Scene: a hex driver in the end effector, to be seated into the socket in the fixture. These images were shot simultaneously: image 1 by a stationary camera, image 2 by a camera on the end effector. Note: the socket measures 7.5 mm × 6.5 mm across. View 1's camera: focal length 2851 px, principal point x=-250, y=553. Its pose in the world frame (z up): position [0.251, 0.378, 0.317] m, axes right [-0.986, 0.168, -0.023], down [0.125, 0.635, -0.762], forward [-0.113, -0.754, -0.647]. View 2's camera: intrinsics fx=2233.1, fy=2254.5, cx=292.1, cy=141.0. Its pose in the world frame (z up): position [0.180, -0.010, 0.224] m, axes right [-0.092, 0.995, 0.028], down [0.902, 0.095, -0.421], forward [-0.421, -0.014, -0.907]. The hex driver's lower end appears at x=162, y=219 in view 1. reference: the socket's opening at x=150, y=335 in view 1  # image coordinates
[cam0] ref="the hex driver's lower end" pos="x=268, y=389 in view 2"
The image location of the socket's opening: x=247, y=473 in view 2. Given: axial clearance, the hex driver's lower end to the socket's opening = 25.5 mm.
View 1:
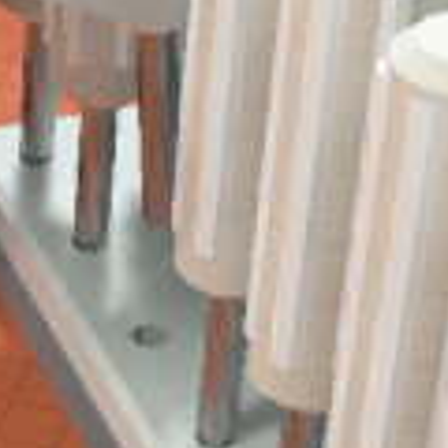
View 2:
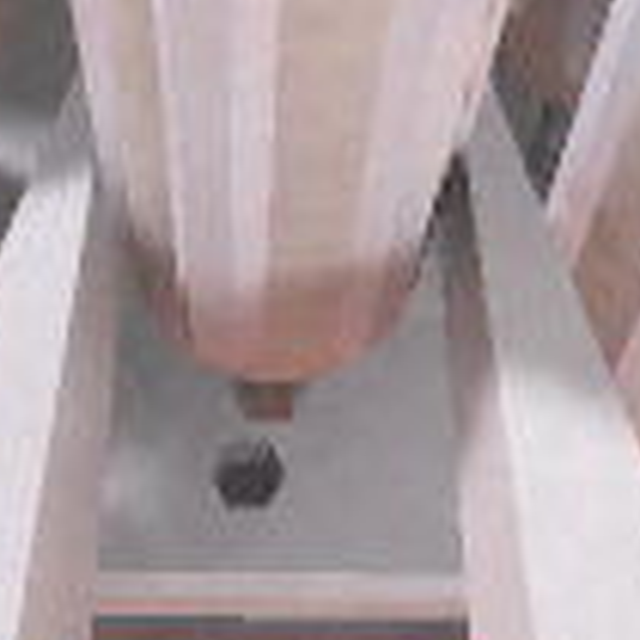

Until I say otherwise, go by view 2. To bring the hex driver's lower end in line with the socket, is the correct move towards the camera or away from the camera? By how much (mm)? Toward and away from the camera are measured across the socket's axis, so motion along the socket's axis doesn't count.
Away, 0.3 mm
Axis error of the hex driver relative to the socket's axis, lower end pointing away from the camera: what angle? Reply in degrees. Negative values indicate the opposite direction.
6
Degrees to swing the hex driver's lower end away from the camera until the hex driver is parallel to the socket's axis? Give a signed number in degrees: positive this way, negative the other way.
-6
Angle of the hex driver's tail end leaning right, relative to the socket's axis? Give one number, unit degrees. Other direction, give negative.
0
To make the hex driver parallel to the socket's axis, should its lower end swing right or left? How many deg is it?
0°
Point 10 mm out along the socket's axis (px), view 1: x=154, y=289
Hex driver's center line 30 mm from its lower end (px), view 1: x=157, y=68
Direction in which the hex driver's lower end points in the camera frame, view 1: [0.12, 0.74, 0.66]
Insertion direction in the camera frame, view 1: [0.02, 0.76, 0.65]
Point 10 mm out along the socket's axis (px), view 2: x=248, y=441
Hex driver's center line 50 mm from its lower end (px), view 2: x=279, y=209
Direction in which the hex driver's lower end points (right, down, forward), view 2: [-0.02, 0.33, 0.94]
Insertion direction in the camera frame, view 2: [-0.03, 0.42, 0.91]
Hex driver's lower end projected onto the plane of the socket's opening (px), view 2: x=263, y=477
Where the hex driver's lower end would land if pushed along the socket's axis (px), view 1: x=151, y=340
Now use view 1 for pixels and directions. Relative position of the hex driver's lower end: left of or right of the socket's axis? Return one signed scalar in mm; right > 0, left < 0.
0.3
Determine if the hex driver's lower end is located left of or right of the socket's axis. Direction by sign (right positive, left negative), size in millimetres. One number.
0.3
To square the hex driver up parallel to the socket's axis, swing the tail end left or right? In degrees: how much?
Right, 5°
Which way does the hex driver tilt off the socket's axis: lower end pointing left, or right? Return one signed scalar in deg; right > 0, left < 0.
5
